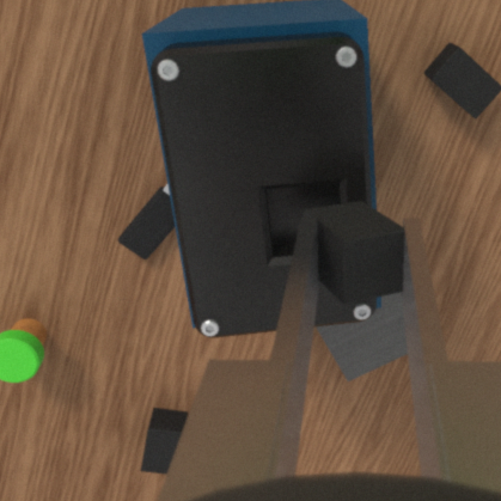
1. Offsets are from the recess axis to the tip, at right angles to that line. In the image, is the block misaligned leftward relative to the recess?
No

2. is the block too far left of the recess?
no

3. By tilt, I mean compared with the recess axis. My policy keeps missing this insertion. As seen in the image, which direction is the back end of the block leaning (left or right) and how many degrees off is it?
Right, 19 degrees

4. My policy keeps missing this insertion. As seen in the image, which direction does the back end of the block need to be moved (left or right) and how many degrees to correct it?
Left, 19 degrees

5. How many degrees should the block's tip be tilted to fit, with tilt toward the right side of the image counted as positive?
19°

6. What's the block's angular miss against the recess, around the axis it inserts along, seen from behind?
4 degrees clockwise
